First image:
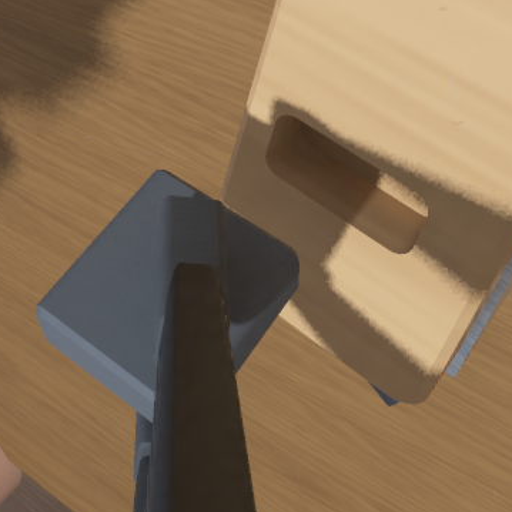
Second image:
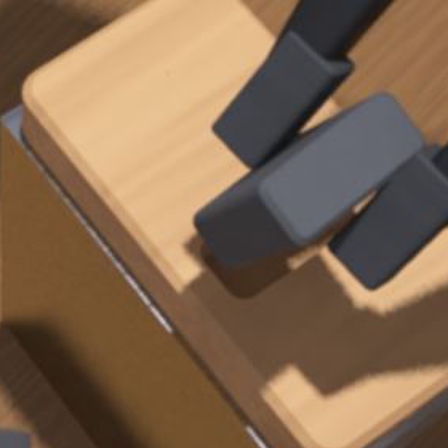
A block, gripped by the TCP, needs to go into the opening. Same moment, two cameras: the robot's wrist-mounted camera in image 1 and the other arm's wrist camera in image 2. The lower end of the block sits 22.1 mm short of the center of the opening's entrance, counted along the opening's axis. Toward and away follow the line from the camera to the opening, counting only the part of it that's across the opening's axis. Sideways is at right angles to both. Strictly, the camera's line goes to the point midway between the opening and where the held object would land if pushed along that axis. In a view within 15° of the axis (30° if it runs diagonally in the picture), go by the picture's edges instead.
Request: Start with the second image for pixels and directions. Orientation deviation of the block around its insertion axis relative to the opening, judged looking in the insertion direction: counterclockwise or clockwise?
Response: counterclockwise
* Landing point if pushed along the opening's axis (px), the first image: (304, 154)
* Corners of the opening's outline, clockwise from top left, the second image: (192, 248), (315, 165), (364, 220), (240, 306)

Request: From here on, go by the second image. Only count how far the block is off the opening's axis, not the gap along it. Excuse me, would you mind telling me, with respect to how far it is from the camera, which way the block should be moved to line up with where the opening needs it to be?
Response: Farther from the camera

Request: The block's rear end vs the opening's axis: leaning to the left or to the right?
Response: Right

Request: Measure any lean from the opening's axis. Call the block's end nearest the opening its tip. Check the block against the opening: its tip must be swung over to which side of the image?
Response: Right
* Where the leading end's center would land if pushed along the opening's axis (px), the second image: (241, 252)
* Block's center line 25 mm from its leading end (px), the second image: (335, 170)
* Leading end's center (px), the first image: (228, 223)
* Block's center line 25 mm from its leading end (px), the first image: (121, 357)
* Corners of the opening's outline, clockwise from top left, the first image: (280, 107), (433, 203), (406, 261), (261, 166)
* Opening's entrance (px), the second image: (278, 234)
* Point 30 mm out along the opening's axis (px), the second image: (315, 159)
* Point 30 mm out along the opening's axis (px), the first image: (238, 288)
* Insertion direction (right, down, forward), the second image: [0.05, 0.38, 0.92]

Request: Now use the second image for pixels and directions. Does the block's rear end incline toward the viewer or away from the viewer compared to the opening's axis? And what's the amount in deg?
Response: Toward, 7°

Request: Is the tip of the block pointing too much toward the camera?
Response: No
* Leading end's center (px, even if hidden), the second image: (264, 201)
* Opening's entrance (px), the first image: (342, 183)
